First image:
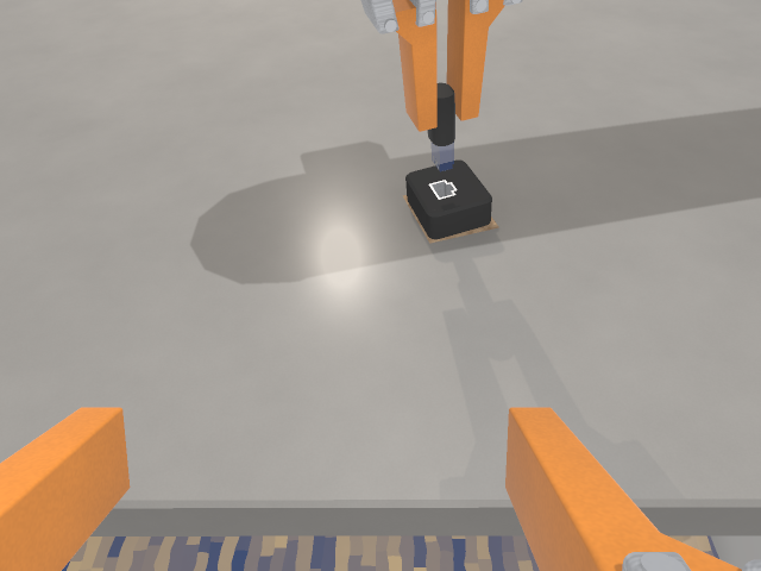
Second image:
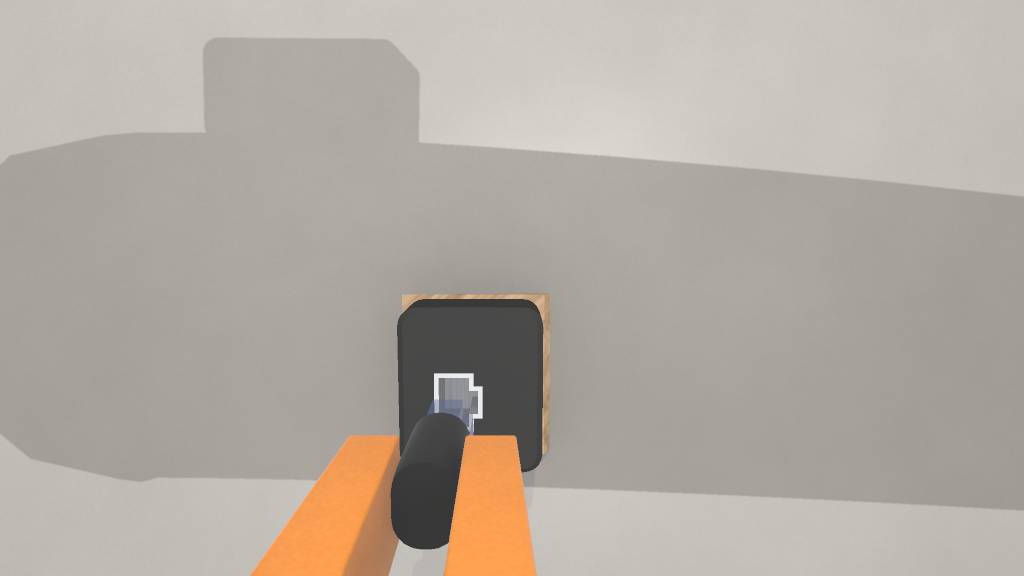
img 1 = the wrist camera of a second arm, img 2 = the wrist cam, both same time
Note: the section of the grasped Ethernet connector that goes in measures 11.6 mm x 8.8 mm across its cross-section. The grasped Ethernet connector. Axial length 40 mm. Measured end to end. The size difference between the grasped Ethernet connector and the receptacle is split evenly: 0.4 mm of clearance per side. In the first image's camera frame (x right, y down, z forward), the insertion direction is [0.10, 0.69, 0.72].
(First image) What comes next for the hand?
It's lined up and straight, so push it straight in.
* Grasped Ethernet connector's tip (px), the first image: (441, 164)
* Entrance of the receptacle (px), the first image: (442, 189)
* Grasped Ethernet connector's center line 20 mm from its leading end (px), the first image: (441, 129)
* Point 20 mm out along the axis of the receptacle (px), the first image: (441, 157)
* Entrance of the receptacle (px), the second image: (453, 402)
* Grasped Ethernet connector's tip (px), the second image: (448, 424)
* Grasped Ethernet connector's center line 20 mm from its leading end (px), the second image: (438, 459)
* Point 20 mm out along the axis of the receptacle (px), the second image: (446, 430)
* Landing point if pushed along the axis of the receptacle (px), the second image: (454, 403)
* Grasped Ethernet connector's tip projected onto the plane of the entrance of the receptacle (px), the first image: (442, 189)
